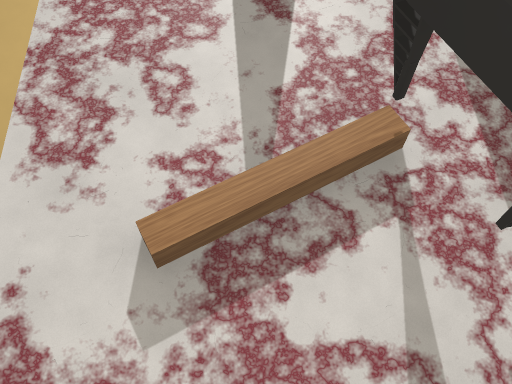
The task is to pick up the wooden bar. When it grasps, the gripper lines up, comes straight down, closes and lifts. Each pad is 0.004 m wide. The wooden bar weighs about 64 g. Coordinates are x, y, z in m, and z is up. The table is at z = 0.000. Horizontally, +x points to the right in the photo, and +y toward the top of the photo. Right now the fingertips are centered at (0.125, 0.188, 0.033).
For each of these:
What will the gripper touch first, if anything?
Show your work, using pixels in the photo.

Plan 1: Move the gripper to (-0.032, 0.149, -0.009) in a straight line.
Path of the gripper's tip: (446, 155) to (203, 237)
Height above the table: 0.033 m to -0.009 m
After 0.132 m, a finger hits the table at (286, 291).
Answer: The table
